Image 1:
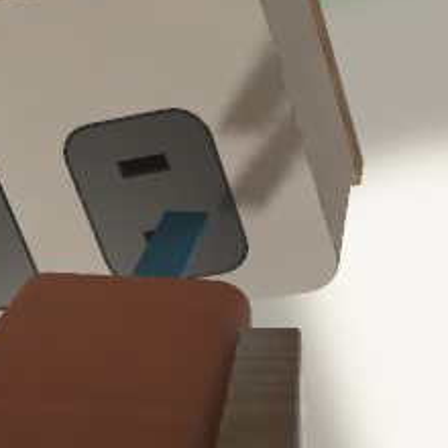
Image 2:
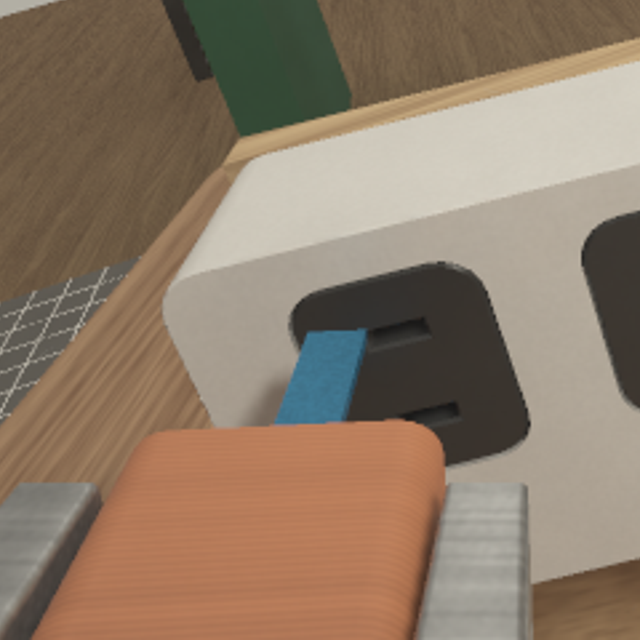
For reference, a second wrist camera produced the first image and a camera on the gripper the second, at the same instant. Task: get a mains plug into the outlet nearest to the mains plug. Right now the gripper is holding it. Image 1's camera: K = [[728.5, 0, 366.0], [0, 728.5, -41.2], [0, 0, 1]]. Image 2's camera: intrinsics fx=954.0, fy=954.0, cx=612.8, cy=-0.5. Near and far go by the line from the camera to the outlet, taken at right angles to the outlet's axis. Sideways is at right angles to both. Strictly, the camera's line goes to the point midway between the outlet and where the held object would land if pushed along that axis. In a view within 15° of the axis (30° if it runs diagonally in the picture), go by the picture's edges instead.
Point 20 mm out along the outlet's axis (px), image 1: [103, 295]
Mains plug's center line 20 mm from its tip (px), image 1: [142, 361]
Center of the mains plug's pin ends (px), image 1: [191, 251]
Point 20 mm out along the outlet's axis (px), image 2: [385, 516]
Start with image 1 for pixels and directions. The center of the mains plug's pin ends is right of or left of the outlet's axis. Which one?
Right
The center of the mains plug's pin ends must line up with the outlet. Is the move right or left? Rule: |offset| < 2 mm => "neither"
Left
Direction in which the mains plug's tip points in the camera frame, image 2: [-0.06, -0.32, 0.95]
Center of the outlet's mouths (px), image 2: [412, 377]
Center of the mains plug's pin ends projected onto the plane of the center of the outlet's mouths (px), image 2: [353, 348]
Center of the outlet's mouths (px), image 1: [156, 201]
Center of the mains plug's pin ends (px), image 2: [343, 381]
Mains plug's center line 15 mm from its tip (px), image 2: [312, 488]
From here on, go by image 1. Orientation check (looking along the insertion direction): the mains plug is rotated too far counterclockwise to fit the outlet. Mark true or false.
False
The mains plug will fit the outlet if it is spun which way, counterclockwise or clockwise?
counterclockwise
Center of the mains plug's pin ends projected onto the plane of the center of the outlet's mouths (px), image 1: [201, 227]
